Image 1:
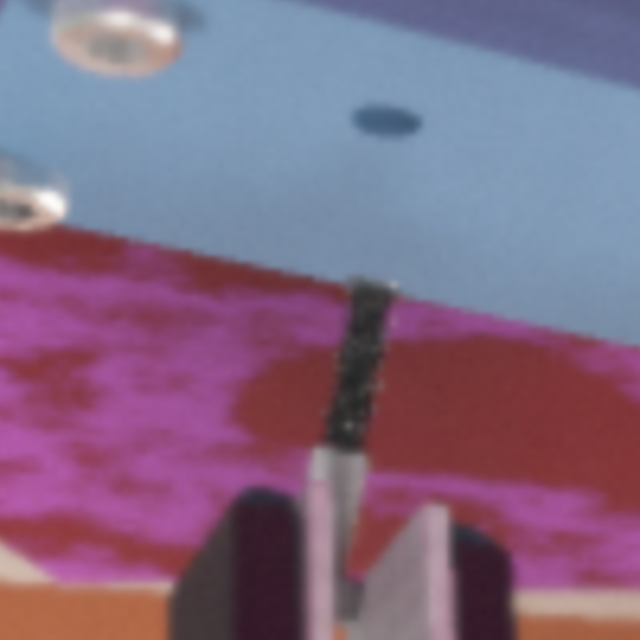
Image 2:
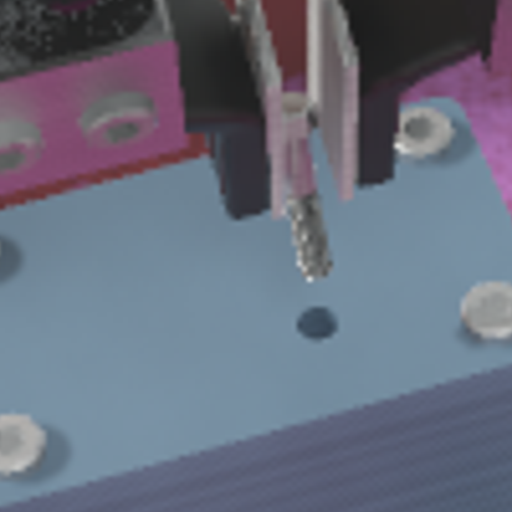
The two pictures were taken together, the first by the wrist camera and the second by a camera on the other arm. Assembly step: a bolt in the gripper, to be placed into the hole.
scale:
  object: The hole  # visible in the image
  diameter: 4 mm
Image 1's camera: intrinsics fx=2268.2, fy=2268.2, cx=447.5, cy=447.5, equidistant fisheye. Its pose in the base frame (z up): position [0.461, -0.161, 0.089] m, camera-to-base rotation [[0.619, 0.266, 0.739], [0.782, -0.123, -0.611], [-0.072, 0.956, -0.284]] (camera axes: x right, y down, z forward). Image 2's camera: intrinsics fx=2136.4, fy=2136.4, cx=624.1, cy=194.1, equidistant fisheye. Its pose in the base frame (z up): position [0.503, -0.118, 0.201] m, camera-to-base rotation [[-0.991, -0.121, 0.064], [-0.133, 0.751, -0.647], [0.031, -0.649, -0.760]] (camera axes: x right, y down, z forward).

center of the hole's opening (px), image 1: (385, 121)
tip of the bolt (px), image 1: (375, 280)
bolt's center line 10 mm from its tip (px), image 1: (338, 471)
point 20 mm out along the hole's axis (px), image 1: (354, 481)
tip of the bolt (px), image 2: (317, 271)
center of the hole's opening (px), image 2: (317, 323)
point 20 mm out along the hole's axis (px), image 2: (299, 186)
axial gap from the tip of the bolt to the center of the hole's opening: 10 mm
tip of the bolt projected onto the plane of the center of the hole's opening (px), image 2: (325, 334)
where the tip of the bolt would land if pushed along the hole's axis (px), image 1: (390, 110)
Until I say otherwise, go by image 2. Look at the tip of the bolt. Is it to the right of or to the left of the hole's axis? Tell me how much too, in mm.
1 mm right
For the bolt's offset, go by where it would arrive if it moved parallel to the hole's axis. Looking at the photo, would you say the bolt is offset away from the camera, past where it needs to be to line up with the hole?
No
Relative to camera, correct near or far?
Far
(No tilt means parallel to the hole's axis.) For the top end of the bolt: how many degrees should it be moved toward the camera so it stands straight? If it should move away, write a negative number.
+18.2°
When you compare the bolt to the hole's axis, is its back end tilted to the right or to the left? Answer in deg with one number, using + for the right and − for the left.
-3.0
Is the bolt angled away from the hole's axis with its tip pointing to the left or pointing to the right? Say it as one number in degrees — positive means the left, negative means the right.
-3.0
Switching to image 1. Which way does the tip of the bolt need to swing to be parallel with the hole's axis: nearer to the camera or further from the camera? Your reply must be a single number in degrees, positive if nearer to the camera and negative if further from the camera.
-17.5
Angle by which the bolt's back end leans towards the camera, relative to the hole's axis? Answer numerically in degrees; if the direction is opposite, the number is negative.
-17.5
